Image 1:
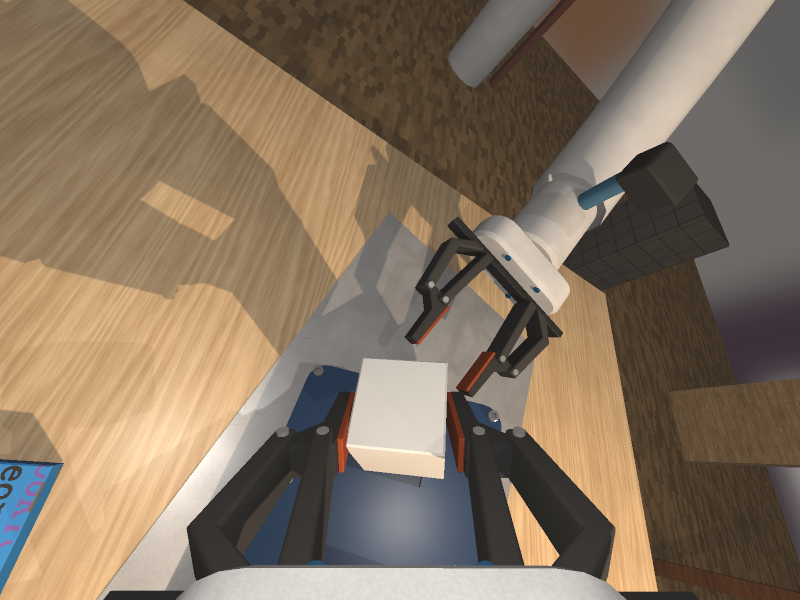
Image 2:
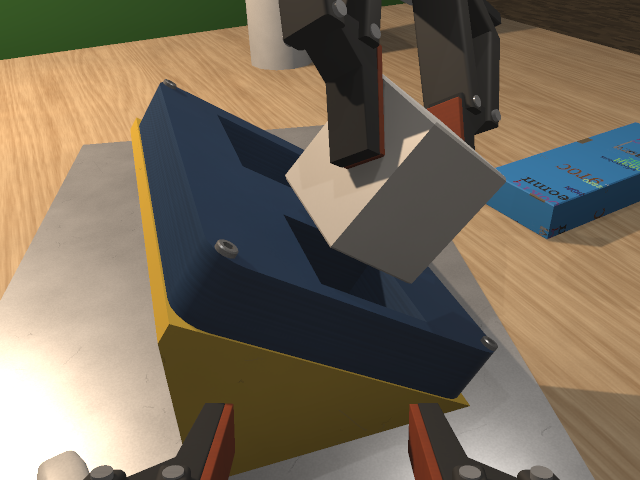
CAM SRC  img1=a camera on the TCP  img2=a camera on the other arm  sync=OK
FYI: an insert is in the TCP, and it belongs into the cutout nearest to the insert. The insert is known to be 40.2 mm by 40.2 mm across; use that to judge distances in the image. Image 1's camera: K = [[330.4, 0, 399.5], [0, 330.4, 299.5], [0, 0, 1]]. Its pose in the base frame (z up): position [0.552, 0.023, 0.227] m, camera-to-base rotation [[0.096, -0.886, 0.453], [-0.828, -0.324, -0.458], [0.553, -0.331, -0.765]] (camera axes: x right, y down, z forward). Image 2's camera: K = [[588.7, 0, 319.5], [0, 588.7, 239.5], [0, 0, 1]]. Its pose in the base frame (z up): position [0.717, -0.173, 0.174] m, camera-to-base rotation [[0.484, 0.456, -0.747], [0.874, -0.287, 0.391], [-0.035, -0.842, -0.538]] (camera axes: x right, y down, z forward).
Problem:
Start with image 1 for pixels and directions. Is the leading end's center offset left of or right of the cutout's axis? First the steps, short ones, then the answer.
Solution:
Leading end at (407, 433), cutout at (390, 432)
Gap along the axis ≈ 11.1 mm
Pushed straight in, it lands at (407, 437)
Its miss has a component of 17.0 px right
Scale that way ≈ 1.75 px/mm
Offset = 17.0 / 1.75 = 9.7 mm
Answer: right
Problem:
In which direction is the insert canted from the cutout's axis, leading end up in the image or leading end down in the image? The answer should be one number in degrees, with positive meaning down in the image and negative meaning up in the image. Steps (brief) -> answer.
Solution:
Leading end at (407, 433)
30 mm back along its center line: (402, 414)
If it were straight, that would be at (408, 419)
The difference has a component of 5.2 px up in the image
At about 2.21 px/mm, that's 5.2 / 2.21 = 2.4 mm
Its back end leans asin(2.4 / 30) = 5° that way, so its leading end points down in the image
Answer: 5
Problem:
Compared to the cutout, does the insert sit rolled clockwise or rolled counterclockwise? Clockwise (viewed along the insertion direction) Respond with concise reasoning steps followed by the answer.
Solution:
Across its leading end, its midline runs from (372, 430) to (443, 437)
Matched to the cutout, that would run from (373, 425) to (442, 442)
So it's rolled about 8° counterclockwise
Answer: counterclockwise
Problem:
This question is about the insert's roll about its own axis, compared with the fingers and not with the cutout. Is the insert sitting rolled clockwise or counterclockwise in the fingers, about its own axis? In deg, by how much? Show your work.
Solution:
Across its leading end, its midline runs from (372, 430) to (443, 437)
Square in the fingers, that would run from (372, 434) to (443, 432)
So it's rolled about 7° clockwise
Answer: clockwise, 7 degrees
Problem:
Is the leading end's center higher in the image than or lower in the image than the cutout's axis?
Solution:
lower
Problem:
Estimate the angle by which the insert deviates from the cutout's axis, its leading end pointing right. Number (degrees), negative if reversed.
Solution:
5
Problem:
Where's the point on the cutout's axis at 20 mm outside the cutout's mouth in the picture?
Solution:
(389, 423)
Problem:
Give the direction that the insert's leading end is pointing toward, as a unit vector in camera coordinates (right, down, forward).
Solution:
[0.09, 0.61, 0.78]
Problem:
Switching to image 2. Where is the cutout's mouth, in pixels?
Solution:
(352, 266)
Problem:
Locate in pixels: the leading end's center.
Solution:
(346, 230)
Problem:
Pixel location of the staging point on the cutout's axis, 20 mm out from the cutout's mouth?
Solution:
(383, 220)
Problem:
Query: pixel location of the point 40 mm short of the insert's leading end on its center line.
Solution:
(424, 139)
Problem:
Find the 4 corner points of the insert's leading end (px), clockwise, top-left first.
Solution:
(286, 179), (359, 218), (407, 283), (330, 247)
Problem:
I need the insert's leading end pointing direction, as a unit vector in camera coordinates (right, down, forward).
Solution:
[-0.61, 0.73, 0.29]
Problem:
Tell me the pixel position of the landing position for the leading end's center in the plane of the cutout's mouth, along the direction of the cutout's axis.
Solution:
(329, 256)
